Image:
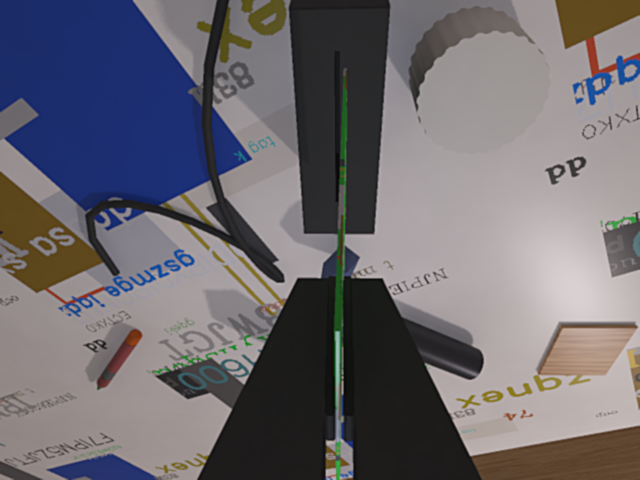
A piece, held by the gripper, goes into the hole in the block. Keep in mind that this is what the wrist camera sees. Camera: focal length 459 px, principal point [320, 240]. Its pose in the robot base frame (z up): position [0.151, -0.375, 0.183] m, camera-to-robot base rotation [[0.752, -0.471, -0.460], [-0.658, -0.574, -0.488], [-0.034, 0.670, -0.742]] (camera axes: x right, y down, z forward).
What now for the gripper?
Shift the piece 2 mm left. Then guide it straight in.
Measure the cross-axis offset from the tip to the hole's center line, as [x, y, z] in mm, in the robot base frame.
[-1.8, 1.4, 0.0]
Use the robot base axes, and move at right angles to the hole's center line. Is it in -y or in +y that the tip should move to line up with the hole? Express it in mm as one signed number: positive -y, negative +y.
-1
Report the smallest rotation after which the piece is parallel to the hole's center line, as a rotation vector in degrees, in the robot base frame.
[0, 1, 0]
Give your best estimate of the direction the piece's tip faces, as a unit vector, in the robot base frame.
[0.02, 0.00, -1.00]
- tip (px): [344, 153]
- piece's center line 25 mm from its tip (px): [343, 204]
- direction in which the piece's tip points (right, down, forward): [0.05, -0.68, 0.73]
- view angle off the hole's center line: 29°
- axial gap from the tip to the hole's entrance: 11 mm
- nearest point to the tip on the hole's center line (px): [337, 154]
